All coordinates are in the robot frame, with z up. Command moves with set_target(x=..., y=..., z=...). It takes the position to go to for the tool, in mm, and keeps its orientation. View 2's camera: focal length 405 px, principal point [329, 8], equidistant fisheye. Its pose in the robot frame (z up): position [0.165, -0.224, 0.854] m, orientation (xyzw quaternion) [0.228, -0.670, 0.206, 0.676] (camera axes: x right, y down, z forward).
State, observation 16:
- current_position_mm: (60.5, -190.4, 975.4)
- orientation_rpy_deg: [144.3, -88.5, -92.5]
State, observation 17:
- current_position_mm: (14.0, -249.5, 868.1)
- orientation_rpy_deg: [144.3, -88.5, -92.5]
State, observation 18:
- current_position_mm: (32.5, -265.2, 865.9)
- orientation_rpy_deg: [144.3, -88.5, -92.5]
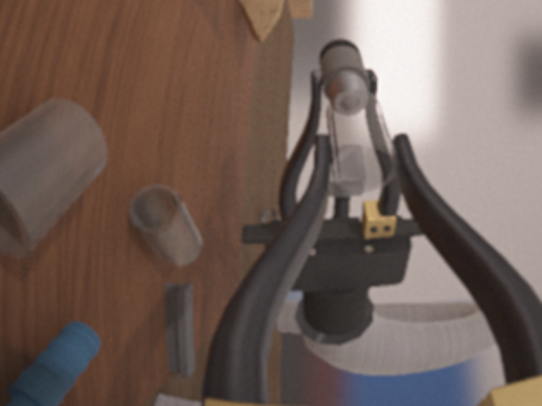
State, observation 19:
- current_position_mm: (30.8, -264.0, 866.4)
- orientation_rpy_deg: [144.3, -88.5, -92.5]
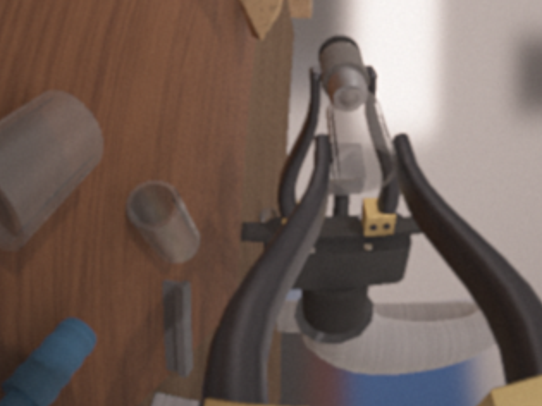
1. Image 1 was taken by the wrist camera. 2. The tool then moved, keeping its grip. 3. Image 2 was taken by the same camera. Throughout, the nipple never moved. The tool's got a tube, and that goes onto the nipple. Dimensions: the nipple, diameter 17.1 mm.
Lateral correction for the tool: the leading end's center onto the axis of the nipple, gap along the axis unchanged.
set_target(x=27.1, y=-261.4, z=866.8)
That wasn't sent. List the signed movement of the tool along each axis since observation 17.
(16.8, -14.5, -1.7)
